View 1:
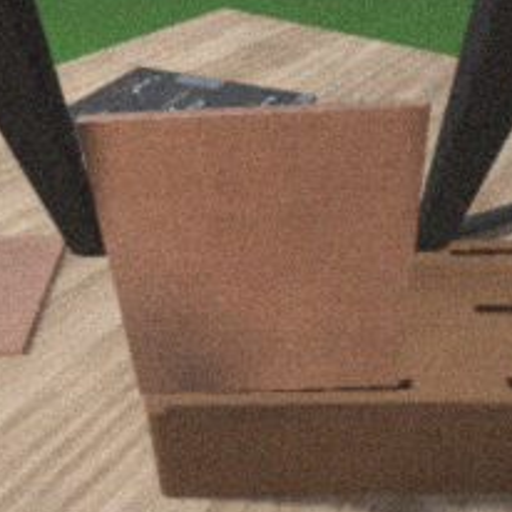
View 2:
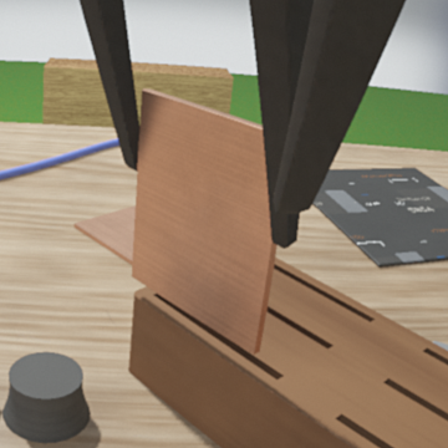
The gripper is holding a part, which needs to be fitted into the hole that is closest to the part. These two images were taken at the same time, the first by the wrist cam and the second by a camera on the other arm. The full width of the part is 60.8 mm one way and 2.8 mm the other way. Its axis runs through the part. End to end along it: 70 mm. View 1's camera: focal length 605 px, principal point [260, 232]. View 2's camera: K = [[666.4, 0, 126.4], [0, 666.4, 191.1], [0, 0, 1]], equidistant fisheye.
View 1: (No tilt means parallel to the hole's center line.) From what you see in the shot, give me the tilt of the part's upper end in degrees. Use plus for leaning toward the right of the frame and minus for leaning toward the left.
-2°

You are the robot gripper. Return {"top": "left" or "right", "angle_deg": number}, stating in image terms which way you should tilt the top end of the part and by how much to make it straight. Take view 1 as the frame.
{"top": "right", "angle_deg": 2}

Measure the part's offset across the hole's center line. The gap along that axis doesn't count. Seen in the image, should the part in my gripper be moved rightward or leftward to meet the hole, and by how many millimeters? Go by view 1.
Rightward, 5.9 mm

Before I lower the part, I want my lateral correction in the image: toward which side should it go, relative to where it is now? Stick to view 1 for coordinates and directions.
The right.

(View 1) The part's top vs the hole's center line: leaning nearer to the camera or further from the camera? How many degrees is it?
1 deg further

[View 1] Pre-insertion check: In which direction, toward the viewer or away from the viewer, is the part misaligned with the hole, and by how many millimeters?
Toward the viewer, 6.7 mm

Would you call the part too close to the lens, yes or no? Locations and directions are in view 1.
Yes
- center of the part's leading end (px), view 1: [268, 386]
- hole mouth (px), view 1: [292, 386]
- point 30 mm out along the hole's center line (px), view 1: [294, 296]
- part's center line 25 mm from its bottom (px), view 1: [263, 306]
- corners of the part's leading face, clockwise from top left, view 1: [142, 386], [395, 376], [398, 385], [140, 395]
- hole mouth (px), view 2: [213, 332]
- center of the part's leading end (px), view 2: [190, 312]
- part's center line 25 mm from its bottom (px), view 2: [197, 245]
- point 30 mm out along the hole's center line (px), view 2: [225, 256]
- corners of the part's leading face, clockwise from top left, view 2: [131, 277], [137, 275], [259, 352], [253, 355]
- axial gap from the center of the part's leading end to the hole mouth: 7.7 mm
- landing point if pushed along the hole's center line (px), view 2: [188, 330]
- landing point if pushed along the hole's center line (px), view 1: [268, 407]

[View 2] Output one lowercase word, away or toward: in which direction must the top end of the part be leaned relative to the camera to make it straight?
toward
